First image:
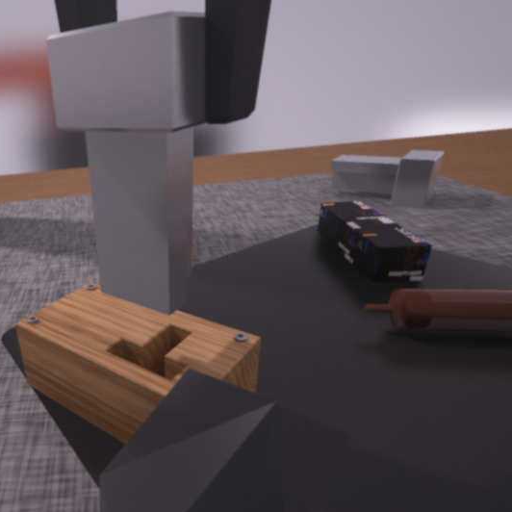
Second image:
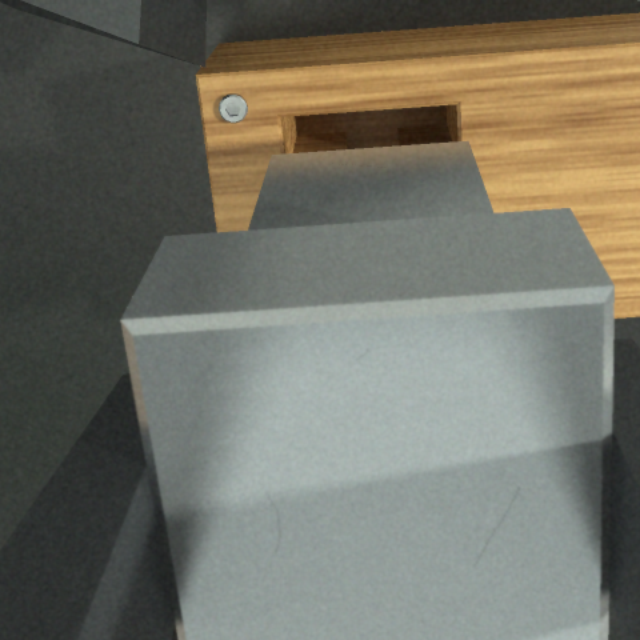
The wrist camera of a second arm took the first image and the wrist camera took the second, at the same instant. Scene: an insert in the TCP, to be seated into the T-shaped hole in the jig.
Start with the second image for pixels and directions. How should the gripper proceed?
It's lined up and straight, so guide it straight in.
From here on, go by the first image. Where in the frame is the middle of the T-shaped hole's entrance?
(160, 344)
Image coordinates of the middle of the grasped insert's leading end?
(158, 286)
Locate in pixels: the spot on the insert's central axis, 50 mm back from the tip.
(153, 134)
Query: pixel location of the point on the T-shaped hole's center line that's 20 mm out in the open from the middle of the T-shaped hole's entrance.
(158, 296)
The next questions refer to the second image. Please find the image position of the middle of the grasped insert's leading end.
(377, 242)
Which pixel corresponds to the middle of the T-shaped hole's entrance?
(375, 197)
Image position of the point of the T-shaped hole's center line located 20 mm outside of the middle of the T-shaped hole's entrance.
(376, 234)
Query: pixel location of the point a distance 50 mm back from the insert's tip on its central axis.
(380, 385)
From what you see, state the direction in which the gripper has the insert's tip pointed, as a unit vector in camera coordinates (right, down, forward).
[-0.02, -0.42, 0.91]
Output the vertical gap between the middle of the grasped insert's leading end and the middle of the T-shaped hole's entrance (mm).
24.0 mm
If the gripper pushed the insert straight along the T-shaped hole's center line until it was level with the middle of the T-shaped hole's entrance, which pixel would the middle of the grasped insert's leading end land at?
(375, 197)
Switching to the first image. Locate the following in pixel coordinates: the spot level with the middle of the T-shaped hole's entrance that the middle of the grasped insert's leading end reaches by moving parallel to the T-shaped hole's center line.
(160, 344)
